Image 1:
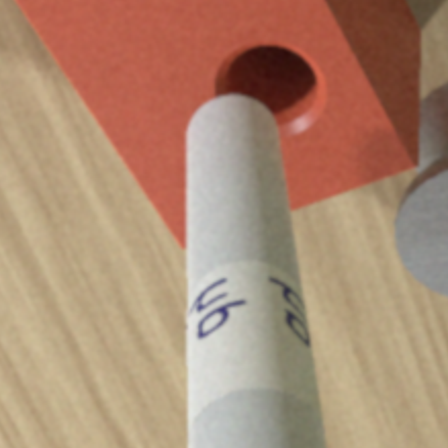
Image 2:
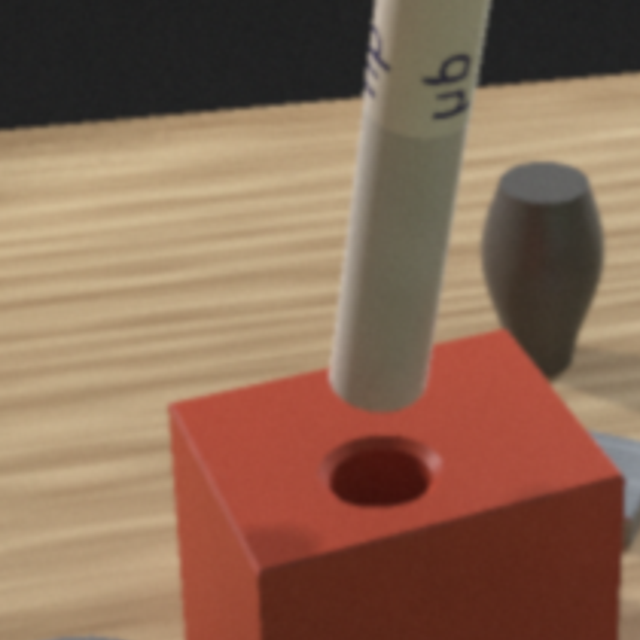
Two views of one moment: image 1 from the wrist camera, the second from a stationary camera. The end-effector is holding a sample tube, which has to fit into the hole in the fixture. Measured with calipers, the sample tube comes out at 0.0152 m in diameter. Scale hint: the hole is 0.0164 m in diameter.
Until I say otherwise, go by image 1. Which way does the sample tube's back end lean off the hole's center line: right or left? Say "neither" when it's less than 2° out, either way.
Right
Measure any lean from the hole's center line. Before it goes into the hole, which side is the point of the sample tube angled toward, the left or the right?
It's angled toward the left.
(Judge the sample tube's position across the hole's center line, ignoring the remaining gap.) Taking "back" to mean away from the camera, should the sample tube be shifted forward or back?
forward
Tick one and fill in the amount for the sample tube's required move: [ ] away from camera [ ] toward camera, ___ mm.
Toward camera, 1.8 mm
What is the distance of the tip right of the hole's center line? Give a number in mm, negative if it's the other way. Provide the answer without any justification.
-4.7
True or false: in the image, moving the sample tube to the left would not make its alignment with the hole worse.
False
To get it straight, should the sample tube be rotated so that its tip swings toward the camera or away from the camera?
Toward the camera
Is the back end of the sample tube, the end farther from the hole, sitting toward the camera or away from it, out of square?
Toward the camera
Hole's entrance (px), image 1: (270, 90)
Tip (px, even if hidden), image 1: (232, 134)
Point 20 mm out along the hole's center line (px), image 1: (257, 154)
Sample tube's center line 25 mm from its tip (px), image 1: (238, 205)
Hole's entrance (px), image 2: (380, 470)
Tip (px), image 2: (377, 382)
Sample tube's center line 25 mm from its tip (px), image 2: (395, 262)
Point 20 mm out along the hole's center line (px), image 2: (378, 364)
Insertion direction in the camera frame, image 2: [-0.06, 0.89, 0.45]
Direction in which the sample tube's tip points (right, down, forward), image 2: [-0.20, 0.79, 0.58]
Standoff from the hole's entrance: 13.3 mm
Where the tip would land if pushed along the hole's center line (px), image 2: (378, 452)
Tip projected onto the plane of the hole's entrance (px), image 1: (242, 93)
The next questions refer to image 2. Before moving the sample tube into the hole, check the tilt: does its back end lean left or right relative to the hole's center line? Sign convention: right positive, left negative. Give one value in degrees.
7
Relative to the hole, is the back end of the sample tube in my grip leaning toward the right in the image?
Yes
